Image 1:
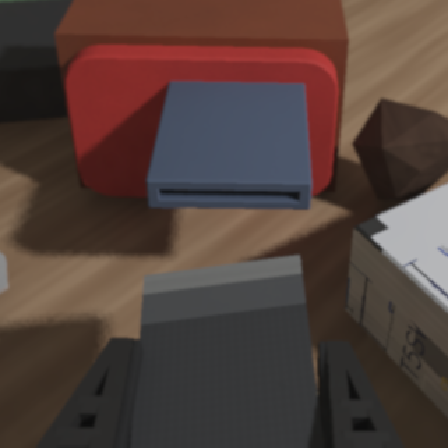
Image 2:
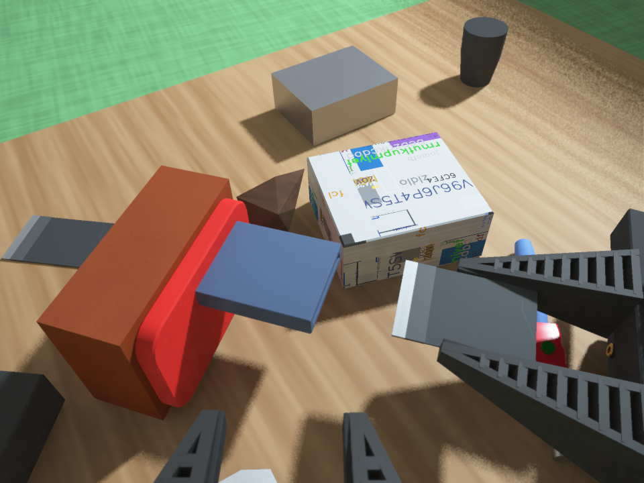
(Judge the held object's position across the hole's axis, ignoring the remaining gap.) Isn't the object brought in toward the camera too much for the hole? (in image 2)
Yes
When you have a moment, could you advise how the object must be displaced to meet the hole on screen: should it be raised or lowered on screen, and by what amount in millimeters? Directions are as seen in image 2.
Lowered, 2.3 mm
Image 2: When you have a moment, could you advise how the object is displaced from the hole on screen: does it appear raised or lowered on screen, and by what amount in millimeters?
Raised, 2.3 mm
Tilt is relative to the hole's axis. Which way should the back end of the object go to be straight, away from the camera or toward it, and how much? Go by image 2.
Toward the camera, 7 degrees.
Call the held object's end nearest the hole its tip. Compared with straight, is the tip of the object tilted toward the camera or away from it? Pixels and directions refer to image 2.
The tip is tilted 7° toward the camera.
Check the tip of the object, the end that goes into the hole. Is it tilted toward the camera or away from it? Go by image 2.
Toward the camera
